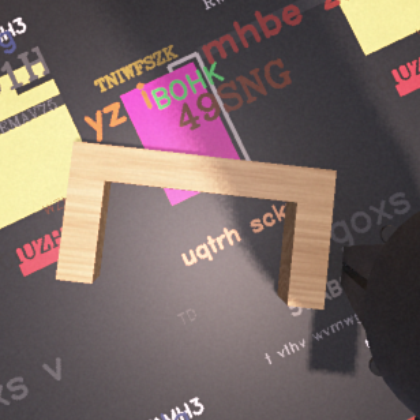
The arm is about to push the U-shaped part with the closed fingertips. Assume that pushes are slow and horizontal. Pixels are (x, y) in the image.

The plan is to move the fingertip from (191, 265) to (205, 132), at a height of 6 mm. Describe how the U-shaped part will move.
It slides along with almost no turn.
